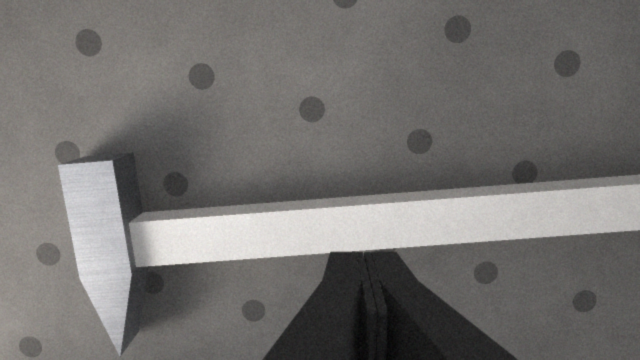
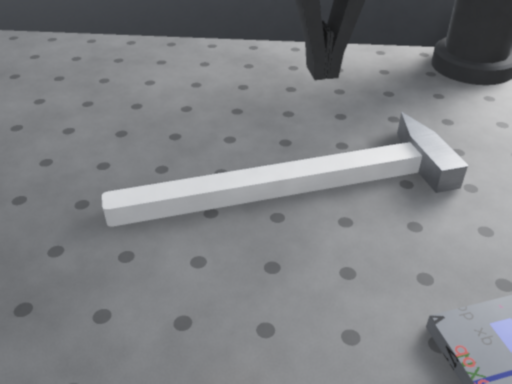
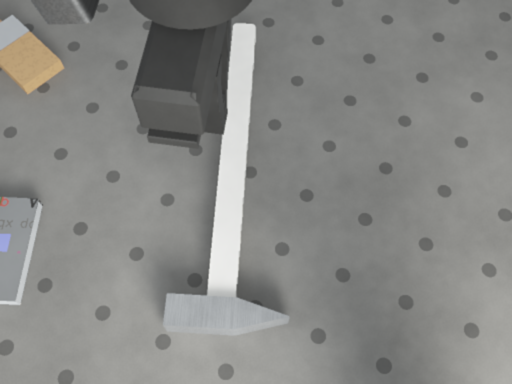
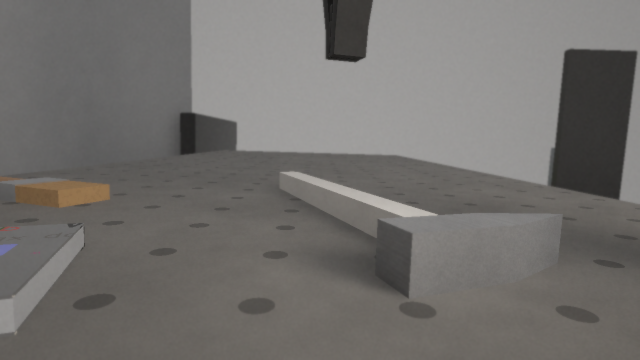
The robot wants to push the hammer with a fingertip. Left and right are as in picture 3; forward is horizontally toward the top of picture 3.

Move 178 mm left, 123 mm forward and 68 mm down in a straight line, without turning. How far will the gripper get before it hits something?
All the way
